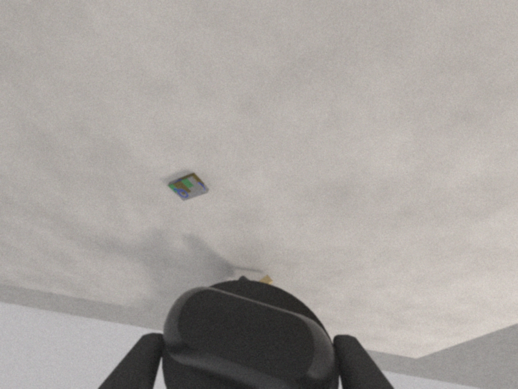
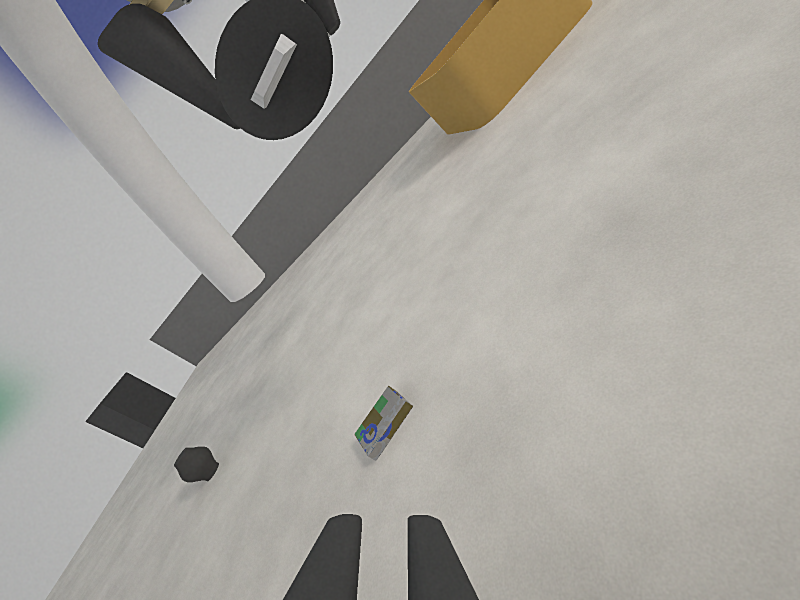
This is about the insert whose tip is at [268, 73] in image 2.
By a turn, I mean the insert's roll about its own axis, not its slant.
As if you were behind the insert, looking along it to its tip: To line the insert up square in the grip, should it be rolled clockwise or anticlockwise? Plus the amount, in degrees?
anticlockwise, 16.1°
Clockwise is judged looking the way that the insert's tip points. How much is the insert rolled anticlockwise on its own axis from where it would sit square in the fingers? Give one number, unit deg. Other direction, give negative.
-16.1
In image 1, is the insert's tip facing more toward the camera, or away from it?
away
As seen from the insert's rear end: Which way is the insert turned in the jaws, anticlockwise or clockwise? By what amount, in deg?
clockwise, 16.1°
